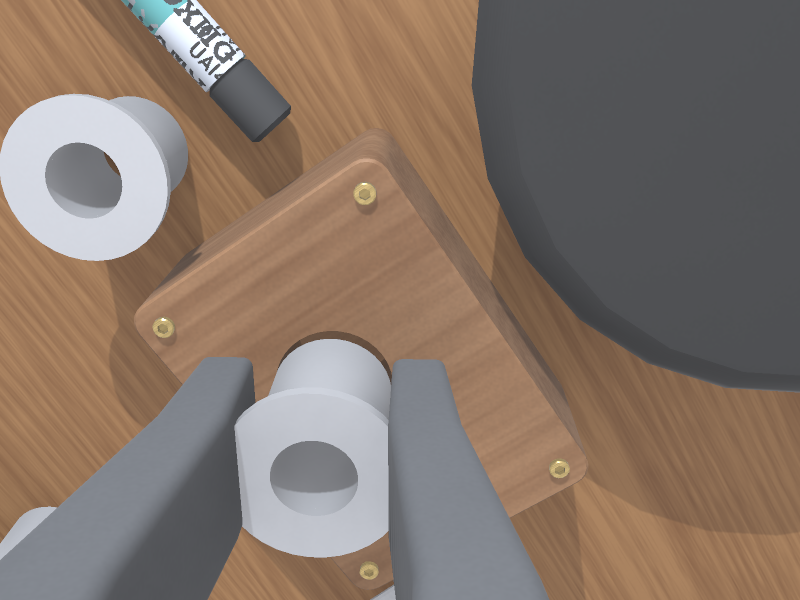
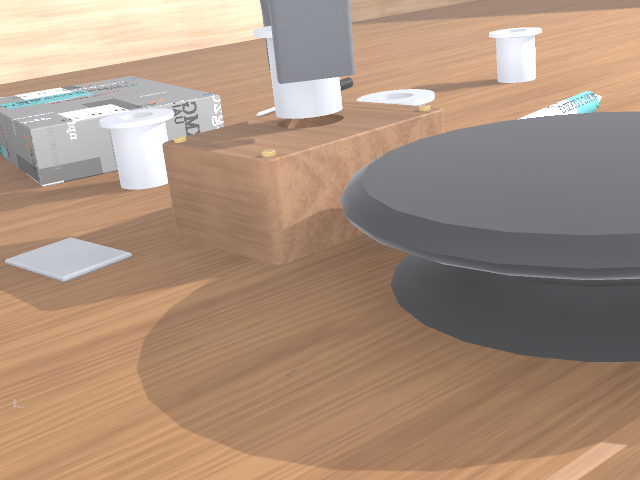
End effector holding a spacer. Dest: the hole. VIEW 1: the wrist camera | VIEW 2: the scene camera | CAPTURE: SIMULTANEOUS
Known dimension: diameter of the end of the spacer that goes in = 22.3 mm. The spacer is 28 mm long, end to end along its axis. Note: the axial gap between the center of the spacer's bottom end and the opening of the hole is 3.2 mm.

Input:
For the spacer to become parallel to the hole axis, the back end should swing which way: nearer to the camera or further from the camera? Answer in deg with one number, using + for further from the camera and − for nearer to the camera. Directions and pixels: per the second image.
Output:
0
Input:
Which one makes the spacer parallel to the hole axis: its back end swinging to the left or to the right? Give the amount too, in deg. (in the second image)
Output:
0°
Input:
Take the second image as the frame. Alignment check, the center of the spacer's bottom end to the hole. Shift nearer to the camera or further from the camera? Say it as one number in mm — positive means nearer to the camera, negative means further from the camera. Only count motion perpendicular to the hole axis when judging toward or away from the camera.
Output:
0
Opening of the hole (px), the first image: (334, 384)
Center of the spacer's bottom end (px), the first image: (332, 392)
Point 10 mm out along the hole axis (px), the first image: (328, 410)
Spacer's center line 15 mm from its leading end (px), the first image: (323, 434)
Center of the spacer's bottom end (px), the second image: (309, 111)
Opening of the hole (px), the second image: (310, 121)
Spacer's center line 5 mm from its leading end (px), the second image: (307, 96)
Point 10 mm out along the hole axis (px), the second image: (307, 91)
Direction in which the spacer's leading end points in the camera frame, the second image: [0.11, 0.94, 0.31]
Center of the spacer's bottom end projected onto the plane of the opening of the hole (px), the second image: (310, 121)
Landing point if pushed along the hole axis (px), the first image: (334, 385)
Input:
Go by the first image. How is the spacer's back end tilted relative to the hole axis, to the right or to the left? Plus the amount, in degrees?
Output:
0°
